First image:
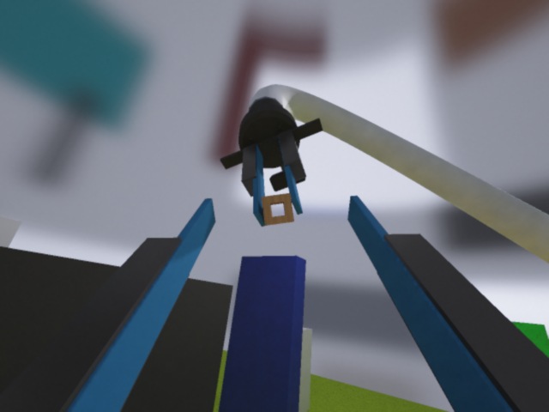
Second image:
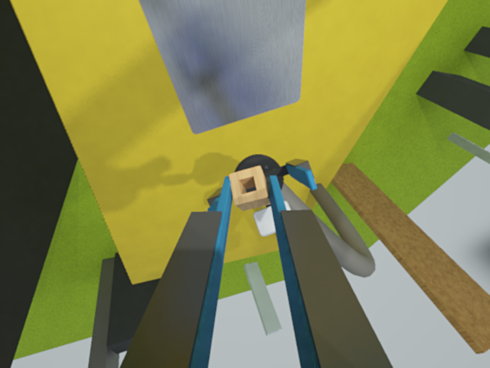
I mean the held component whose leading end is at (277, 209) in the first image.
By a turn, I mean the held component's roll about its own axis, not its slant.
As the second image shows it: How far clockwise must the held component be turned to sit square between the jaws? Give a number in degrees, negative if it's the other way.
10.9

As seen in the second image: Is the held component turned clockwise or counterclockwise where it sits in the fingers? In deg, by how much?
10.9° counterclockwise

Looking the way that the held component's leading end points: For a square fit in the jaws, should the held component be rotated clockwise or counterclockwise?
Clockwise
